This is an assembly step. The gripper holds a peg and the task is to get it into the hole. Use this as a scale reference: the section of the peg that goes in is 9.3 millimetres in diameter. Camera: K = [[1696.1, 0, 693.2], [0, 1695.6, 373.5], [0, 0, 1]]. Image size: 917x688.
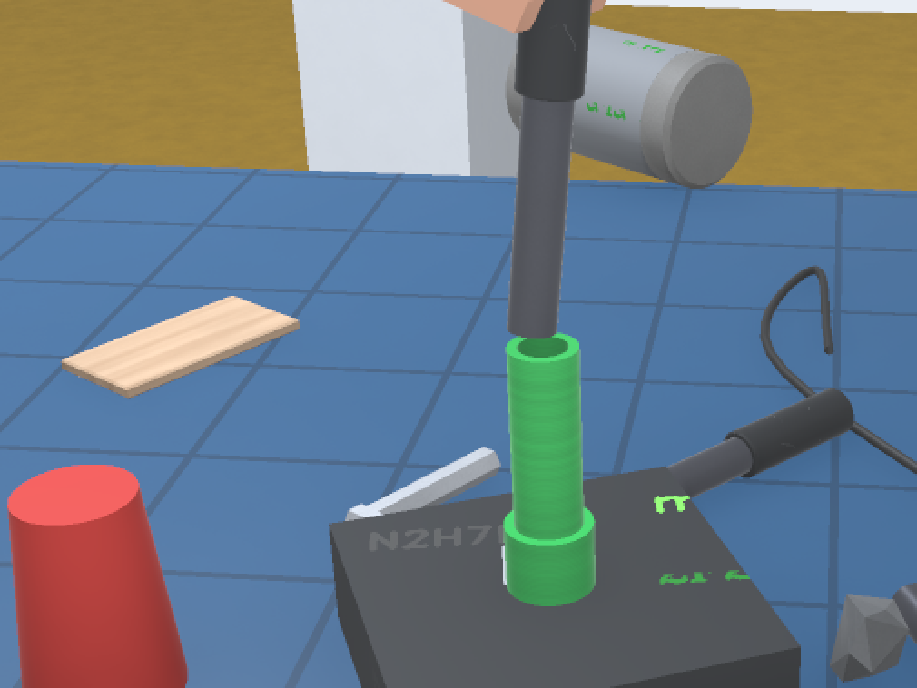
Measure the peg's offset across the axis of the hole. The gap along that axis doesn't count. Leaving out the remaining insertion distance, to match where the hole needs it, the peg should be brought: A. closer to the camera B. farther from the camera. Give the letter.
A

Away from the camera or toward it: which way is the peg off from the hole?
away

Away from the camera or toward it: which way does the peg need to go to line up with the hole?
toward

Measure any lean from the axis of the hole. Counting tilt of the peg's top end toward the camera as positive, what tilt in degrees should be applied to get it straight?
2.4°

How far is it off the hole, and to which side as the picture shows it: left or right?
2 mm to the left

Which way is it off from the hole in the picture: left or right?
Left

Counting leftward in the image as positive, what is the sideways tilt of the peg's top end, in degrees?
-5.8°

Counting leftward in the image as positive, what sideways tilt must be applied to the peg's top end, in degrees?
5.8°

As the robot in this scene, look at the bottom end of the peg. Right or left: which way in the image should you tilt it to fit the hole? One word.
right
